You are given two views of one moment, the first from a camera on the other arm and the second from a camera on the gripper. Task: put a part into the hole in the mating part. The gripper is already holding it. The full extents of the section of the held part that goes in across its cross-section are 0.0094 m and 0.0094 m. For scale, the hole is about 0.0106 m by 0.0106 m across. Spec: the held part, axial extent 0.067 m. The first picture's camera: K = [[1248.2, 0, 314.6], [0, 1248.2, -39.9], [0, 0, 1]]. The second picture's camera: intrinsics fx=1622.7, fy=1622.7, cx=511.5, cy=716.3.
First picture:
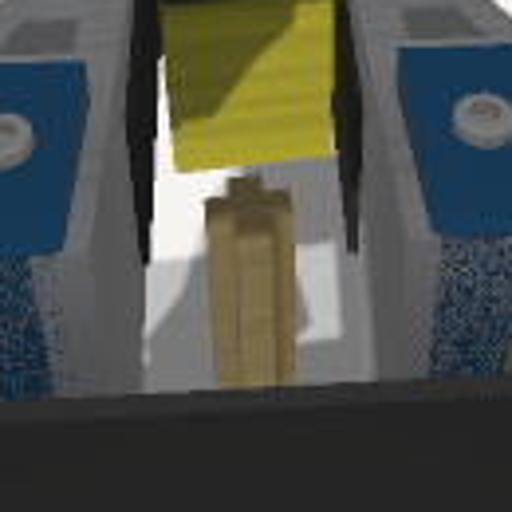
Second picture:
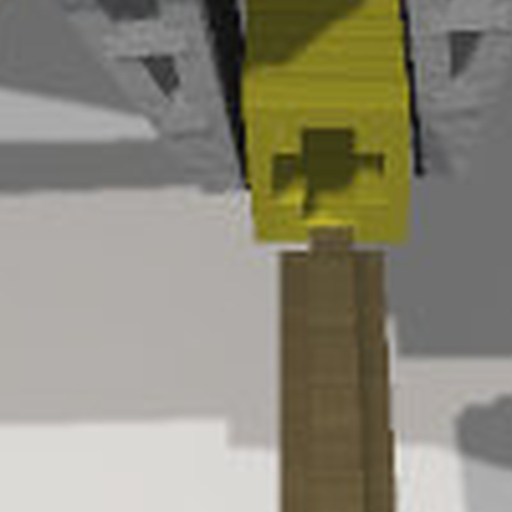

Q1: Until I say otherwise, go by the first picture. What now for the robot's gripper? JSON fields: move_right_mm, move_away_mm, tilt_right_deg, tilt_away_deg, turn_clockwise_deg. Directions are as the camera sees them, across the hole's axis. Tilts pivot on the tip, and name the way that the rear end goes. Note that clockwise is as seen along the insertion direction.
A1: {"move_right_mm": 0.0, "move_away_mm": 0.0, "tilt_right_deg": 0, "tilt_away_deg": 0, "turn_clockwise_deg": 0}
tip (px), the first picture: (248, 202)
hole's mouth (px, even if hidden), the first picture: (244, 113)
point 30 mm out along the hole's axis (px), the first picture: (252, 311)
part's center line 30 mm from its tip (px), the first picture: (255, 381)
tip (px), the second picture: (331, 264)
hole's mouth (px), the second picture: (329, 178)
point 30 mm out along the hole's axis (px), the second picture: (335, 399)
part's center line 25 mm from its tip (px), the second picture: (337, 463)
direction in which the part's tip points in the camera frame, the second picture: [-0.08, -0.82, 0.56]
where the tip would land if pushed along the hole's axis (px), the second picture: (329, 178)
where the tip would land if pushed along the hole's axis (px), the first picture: (244, 113)
